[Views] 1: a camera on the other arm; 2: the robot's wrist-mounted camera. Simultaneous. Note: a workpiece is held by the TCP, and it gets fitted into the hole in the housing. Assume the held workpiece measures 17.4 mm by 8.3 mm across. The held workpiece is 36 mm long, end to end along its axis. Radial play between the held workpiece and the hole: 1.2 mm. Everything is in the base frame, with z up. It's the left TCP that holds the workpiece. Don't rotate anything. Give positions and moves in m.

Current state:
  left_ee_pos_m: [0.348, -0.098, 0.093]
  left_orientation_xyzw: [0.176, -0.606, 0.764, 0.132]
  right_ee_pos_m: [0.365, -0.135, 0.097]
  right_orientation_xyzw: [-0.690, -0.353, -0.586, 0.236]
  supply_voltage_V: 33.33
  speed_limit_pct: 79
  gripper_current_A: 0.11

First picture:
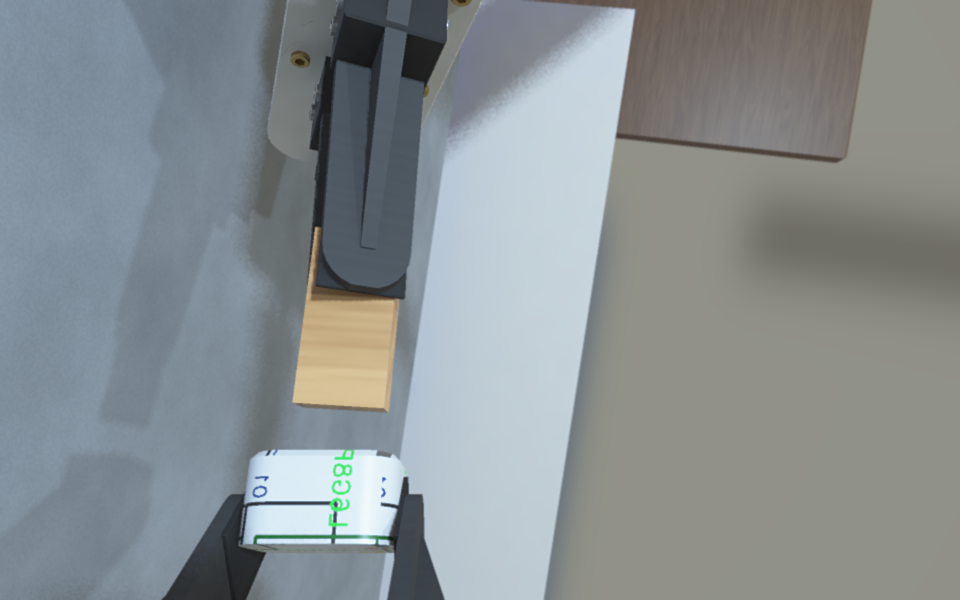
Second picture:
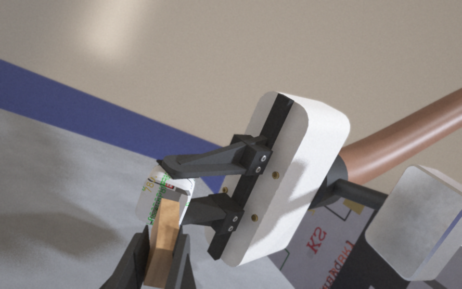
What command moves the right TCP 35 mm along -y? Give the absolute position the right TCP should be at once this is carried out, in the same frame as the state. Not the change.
[0.365, -0.170, 0.097]
